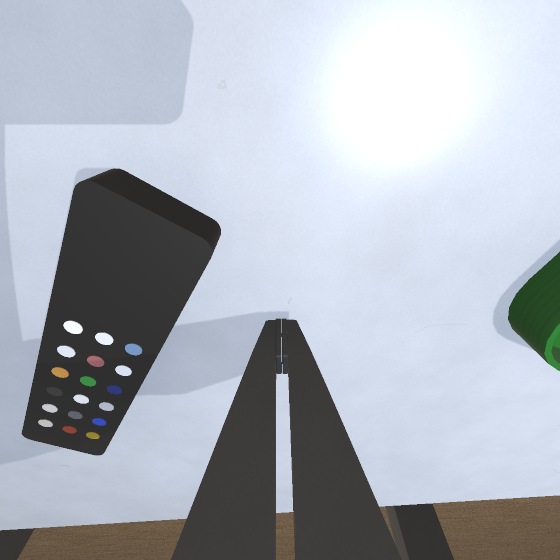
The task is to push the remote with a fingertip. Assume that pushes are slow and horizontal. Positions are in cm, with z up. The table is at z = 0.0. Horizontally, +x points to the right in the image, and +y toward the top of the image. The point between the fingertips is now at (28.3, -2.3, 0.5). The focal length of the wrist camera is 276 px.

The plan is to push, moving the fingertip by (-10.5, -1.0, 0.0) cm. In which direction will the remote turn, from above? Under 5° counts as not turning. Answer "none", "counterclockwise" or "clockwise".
counterclockwise
